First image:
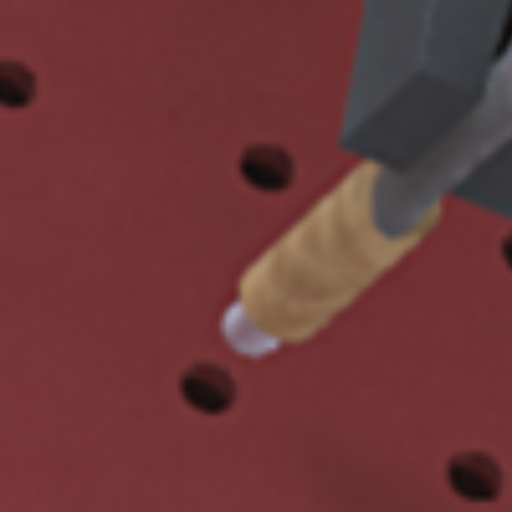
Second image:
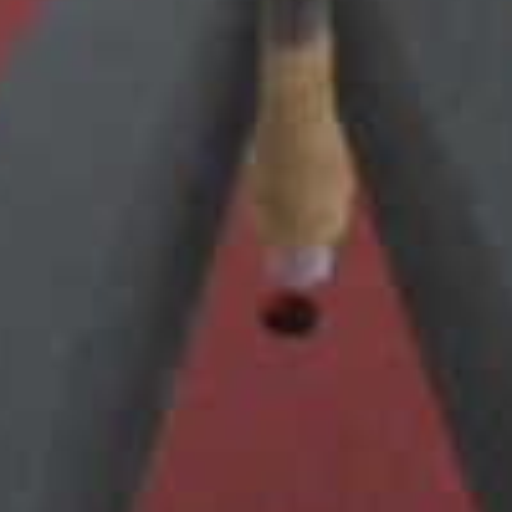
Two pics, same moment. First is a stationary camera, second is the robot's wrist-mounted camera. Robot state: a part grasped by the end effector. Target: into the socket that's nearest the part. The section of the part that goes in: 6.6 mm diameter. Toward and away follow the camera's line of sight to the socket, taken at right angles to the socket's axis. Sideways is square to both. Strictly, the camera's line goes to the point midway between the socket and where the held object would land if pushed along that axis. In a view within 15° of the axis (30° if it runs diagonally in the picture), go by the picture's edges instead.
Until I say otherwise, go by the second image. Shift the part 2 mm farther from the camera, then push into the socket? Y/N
No. Swing the part's back end 7 degrees right, pivoting on its tip. Then make that move, and push it straight in.
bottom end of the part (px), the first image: (248, 331)
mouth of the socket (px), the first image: (209, 387)
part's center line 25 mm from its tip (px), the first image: (341, 247)
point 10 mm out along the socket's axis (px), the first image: (235, 352)
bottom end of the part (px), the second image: (298, 264)
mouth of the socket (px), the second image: (290, 313)
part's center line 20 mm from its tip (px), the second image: (296, 145)
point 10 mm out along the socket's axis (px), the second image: (300, 263)
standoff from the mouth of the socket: 12 mm
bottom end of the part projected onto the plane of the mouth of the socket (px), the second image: (286, 326)
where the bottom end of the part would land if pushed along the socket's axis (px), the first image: (217, 375)
